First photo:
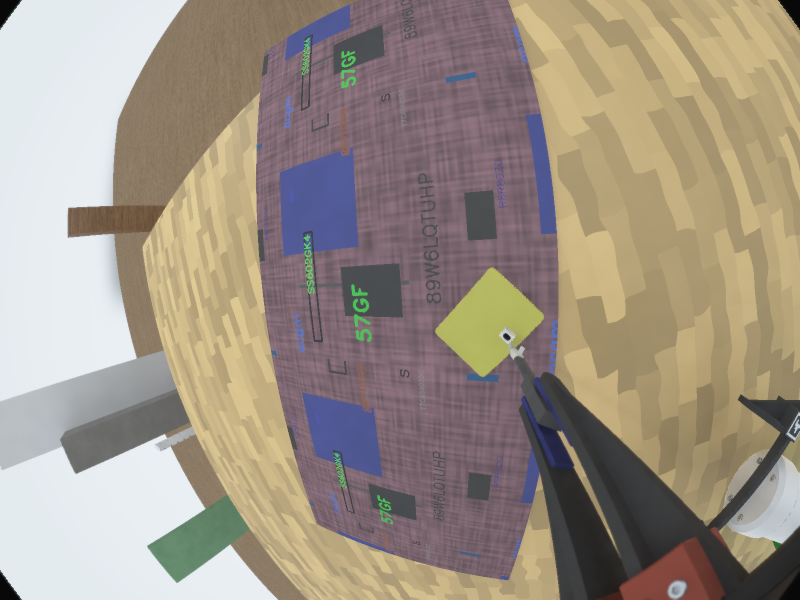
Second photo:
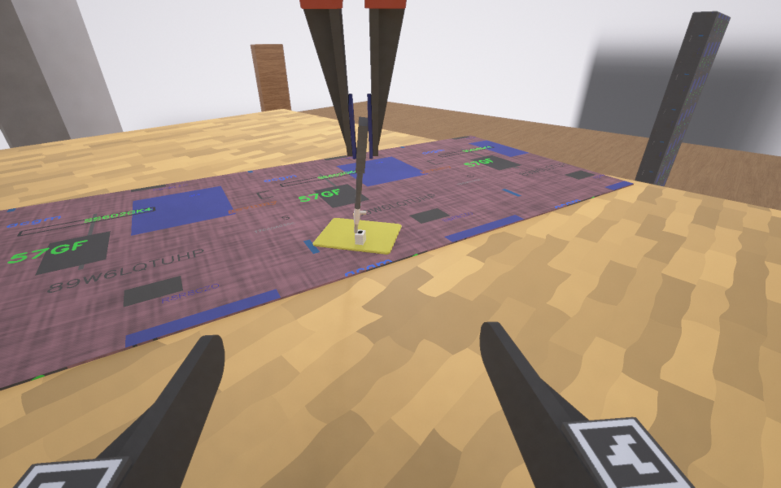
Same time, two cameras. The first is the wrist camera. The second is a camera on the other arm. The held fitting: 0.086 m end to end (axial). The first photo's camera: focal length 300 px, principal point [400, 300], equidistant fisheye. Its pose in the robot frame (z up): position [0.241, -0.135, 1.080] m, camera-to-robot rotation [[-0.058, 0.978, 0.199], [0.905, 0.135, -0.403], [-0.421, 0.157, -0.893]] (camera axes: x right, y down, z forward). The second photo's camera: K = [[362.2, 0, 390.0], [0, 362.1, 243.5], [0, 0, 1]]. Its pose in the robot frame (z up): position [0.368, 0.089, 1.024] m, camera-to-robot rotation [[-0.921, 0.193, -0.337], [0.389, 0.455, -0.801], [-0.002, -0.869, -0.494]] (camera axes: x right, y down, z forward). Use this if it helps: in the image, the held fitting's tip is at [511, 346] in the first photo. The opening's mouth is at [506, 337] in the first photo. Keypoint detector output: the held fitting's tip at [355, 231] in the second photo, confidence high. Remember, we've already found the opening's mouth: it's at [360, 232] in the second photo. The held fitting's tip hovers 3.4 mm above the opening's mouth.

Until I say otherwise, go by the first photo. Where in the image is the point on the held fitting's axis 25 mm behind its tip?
[520, 361]

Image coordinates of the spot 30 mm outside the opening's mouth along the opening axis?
[501, 352]

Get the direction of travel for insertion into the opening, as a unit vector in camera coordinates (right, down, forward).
[0.42, -0.16, 0.89]

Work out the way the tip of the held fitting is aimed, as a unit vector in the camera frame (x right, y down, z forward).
[0.16, -0.17, 0.97]

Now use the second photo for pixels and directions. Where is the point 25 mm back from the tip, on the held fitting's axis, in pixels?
[357, 204]

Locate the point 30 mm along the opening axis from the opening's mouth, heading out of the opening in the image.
[358, 195]

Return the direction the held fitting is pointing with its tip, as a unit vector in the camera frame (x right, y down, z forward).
[-0.12, 0.72, 0.69]

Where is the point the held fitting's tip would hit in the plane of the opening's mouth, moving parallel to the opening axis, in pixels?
[355, 235]

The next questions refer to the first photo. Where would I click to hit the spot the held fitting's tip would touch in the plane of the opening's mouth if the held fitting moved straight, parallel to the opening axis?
[511, 345]

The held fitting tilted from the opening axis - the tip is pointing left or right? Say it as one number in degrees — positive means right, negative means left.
-15

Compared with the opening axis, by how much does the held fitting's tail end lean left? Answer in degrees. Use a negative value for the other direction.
-15

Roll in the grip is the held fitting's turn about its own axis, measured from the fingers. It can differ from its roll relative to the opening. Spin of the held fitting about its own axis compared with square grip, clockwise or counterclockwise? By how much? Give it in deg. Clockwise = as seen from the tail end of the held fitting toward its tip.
Hard to tell from this view: probably between 24 deg clockwise and 7 deg counterclockwise. A closer look or another angle would help.

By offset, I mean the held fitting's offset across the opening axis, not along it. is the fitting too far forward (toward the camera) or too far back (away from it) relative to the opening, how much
too far back, 4 mm

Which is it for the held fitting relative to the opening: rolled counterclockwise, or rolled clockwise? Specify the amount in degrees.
Can't tell exactly from this view: probably between 12 deg clockwise and 19 deg counterclockwise. A closer look or another angle would help.

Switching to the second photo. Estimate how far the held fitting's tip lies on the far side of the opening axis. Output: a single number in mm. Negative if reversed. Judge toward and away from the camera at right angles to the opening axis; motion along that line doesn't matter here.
-5

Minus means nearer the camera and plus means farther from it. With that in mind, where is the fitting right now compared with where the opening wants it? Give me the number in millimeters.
-5 mm
